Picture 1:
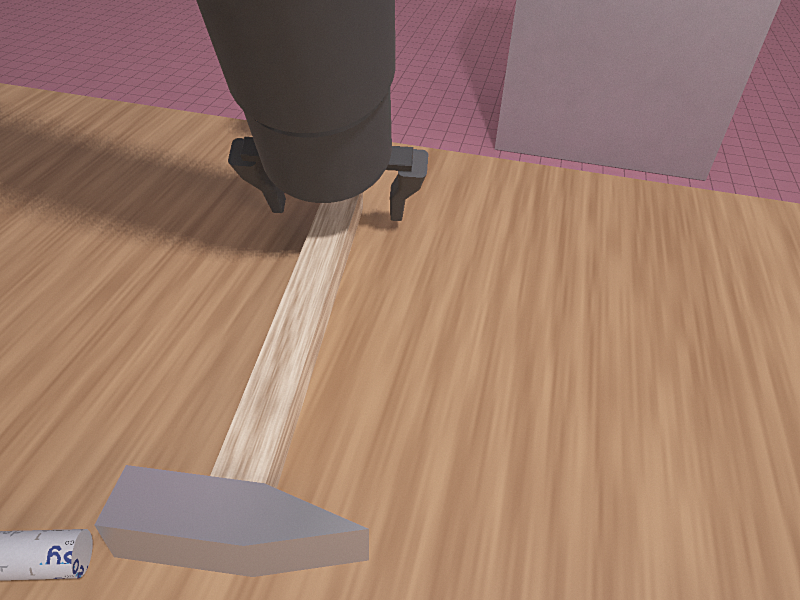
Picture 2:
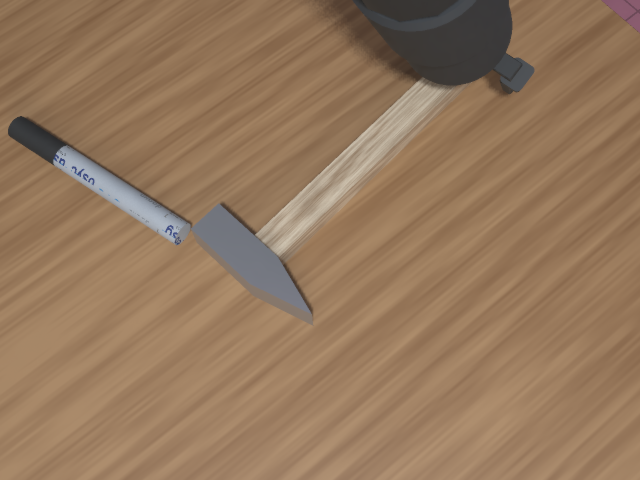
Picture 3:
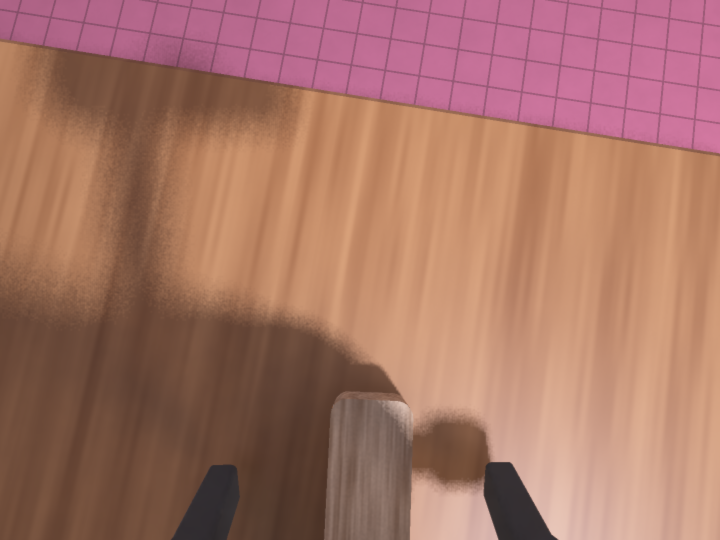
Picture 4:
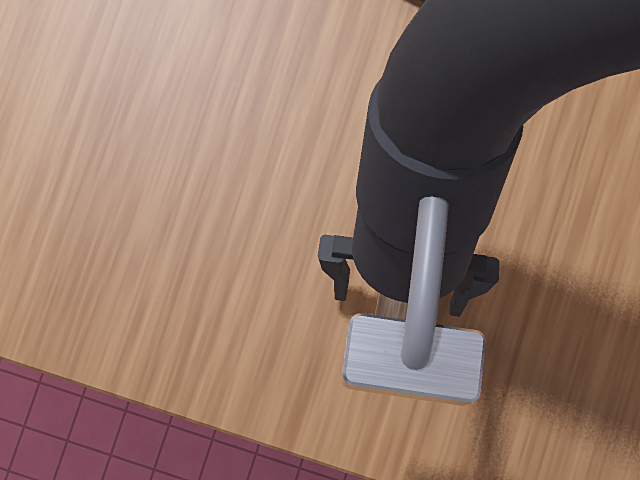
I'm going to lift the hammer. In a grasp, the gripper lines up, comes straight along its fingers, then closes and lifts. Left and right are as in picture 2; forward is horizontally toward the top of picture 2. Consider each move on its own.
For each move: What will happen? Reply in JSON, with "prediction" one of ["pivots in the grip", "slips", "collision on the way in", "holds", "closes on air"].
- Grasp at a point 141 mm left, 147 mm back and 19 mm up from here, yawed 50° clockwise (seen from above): {"prediction": "closes on air"}
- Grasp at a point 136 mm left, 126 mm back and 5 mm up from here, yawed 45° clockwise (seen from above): {"prediction": "collision on the way in"}
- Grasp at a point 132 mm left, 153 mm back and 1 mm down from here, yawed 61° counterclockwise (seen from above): {"prediction": "holds"}
